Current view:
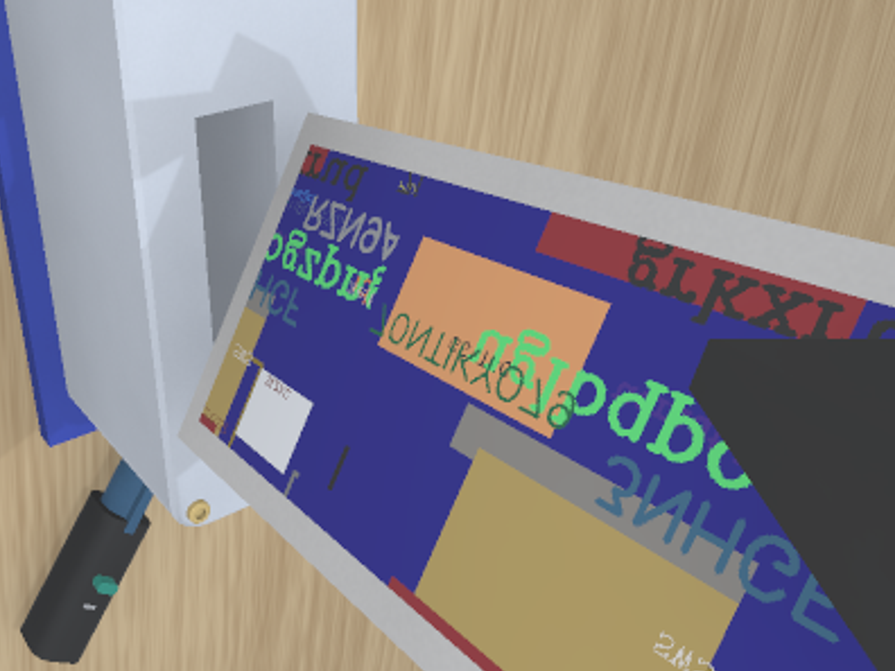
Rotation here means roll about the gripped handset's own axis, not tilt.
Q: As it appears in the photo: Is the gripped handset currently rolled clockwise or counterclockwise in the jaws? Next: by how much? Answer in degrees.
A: Clockwise, 32 deg

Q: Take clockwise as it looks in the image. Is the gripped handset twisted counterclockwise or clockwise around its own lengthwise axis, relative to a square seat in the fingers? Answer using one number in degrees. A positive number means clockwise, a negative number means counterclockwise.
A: 32

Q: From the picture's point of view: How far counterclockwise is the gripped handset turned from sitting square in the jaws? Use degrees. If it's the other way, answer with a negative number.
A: -32

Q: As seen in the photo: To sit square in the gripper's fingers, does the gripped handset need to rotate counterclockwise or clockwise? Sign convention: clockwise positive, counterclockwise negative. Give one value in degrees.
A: -32
